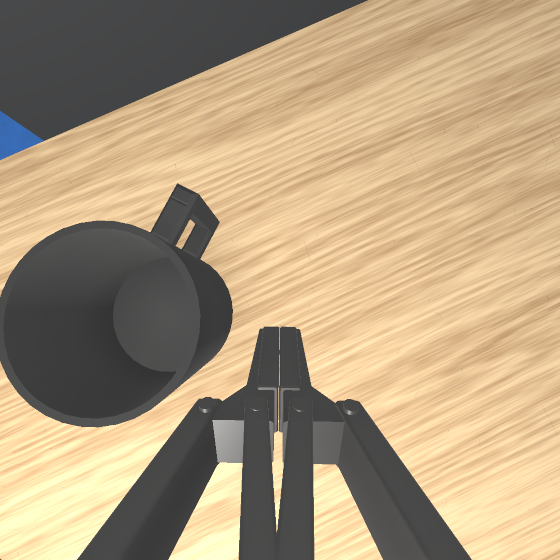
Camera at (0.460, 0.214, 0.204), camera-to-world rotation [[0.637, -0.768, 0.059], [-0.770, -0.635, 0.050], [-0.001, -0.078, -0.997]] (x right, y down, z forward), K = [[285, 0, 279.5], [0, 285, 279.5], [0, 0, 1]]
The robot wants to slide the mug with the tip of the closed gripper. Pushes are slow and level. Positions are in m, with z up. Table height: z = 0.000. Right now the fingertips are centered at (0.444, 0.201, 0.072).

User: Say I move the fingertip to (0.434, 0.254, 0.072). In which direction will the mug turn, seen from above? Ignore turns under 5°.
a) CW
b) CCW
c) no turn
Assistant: b

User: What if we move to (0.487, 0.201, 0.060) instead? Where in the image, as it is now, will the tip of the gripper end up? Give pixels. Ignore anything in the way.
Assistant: (332, 277)

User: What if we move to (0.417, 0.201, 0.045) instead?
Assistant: (247, 378)
